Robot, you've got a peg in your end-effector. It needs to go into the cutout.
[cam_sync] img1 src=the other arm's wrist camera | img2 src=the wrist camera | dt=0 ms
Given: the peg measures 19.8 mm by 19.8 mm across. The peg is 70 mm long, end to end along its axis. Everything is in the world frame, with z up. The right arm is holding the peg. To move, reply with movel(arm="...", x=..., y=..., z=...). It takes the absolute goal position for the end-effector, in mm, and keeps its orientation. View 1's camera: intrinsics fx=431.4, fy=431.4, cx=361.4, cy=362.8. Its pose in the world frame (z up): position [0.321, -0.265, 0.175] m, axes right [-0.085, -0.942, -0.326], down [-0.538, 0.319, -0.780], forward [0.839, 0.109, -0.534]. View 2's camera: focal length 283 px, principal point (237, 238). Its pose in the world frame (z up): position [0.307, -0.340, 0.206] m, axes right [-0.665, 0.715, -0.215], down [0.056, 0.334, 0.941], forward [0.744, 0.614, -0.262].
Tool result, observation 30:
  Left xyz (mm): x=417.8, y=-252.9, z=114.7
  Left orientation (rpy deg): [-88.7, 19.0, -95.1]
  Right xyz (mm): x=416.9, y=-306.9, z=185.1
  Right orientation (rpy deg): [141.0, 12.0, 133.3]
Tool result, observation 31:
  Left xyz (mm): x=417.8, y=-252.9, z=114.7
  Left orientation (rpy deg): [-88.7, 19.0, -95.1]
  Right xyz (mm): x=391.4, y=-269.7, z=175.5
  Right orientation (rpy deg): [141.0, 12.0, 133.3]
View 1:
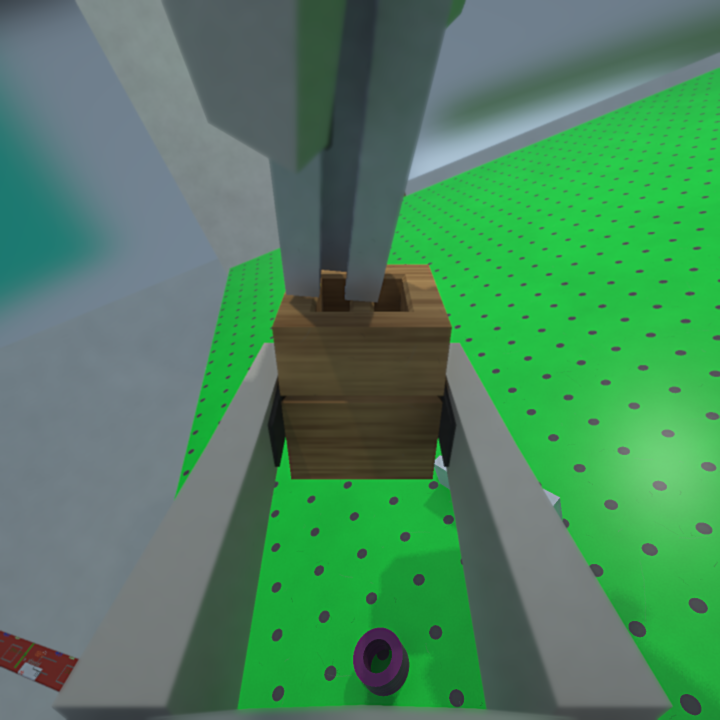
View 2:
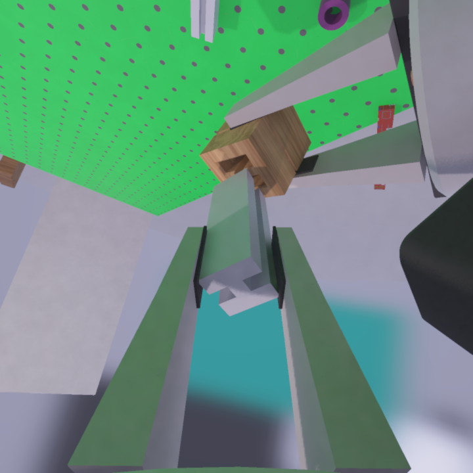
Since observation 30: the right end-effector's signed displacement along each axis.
x=-25.5, y=37.2, z=-9.6
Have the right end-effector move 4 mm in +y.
movel(arm="right", x=391.4, y=-265.7, z=175.5)
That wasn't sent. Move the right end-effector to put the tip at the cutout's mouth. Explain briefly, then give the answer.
Now at x=391.4, y=-269.7, z=175.5
Move by x=-2.1, y=-3.4, z=-8.3
x: 391.4 - 2.1 = 389.3
y: -269.7 - 3.4 = -273.1
z: 175.5 - 8.3 = 167.2
So: movel(arm="right", x=389.3, y=-273.1, z=167.2)
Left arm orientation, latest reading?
[-88.7, 19.0, -95.1]
